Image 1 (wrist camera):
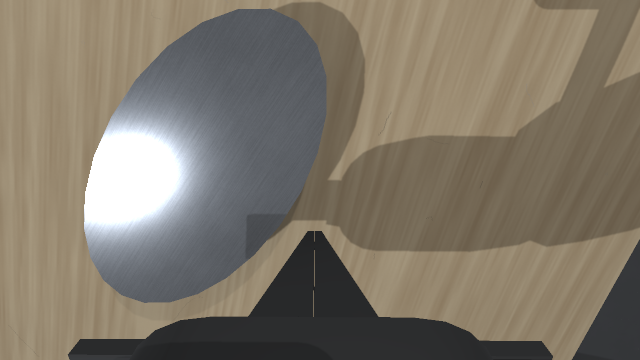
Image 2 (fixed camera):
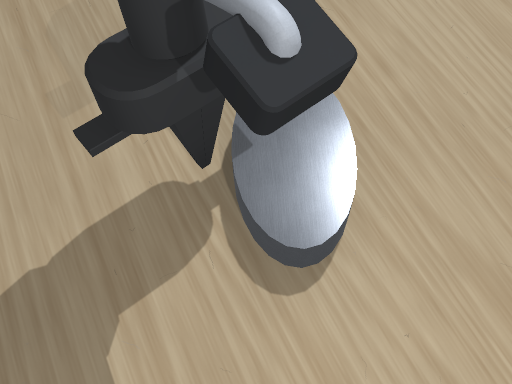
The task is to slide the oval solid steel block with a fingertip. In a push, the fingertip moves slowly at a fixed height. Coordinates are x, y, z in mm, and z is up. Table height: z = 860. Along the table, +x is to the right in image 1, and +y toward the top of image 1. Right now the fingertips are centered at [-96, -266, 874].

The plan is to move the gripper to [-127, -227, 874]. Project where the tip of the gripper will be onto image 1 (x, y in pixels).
[250, 161]

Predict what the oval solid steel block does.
It slides, and turns counterclockwise by about 20° (seen from above).
